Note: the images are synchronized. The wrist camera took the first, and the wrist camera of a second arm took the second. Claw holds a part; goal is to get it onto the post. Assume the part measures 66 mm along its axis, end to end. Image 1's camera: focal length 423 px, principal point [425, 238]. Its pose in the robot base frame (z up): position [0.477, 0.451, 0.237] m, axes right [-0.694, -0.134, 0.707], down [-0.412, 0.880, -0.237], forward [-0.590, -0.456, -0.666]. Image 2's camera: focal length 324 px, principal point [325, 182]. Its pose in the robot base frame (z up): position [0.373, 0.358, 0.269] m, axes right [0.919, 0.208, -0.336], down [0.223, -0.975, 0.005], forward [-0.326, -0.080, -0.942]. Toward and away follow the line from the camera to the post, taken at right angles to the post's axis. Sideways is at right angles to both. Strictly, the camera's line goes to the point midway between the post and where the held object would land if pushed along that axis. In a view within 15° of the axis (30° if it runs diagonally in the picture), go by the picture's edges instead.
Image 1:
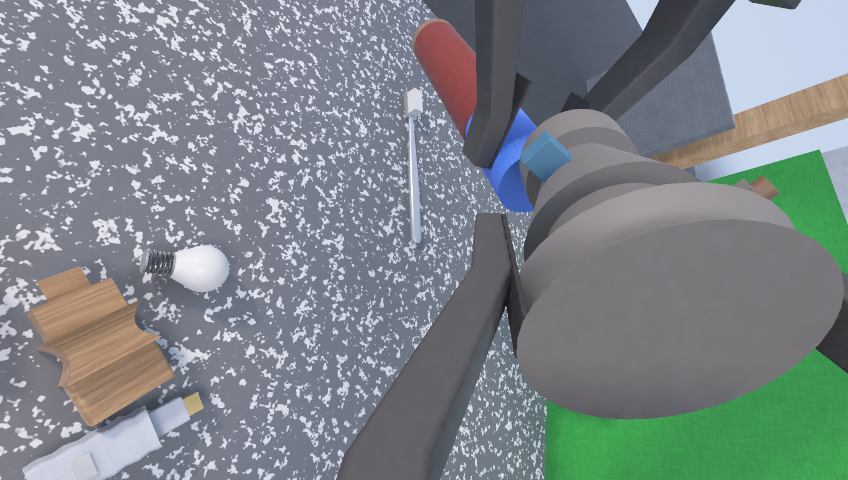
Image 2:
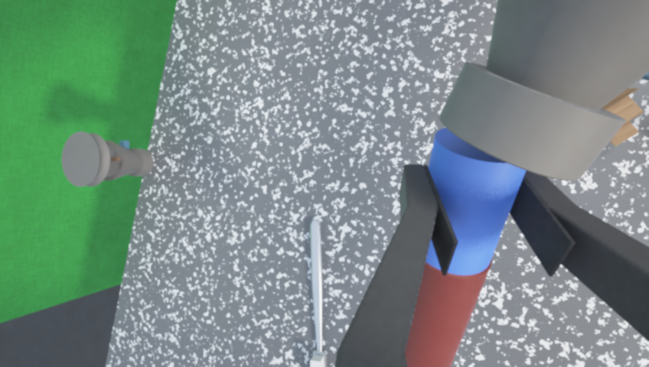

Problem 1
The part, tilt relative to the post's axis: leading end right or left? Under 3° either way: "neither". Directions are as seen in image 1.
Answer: Right
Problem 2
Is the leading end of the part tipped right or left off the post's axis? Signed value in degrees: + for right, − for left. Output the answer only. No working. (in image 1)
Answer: 8
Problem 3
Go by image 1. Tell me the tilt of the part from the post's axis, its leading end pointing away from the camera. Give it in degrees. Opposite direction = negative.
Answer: 13
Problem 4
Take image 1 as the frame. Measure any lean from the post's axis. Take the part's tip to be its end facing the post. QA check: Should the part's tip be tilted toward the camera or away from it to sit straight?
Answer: The tip should be tilted 13° toward the camera.
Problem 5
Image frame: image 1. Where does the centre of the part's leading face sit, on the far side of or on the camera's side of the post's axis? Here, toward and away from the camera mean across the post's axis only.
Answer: Camera's side
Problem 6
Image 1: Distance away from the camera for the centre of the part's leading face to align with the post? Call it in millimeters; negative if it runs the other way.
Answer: 4.6
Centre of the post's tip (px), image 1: [533, 183]
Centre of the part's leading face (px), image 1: [571, 158]
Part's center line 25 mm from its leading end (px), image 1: [596, 205]
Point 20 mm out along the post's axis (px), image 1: [561, 223]
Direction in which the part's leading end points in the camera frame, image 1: [0.03, -0.61, 0.79]
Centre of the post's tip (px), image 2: [481, 142]
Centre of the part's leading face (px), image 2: [504, 142]
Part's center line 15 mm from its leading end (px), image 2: [547, 74]
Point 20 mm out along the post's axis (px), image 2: [505, 61]
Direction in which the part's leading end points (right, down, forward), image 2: [-0.28, 0.83, 0.49]
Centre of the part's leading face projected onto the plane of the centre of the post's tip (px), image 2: [496, 166]
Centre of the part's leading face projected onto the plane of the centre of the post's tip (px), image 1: [562, 148]
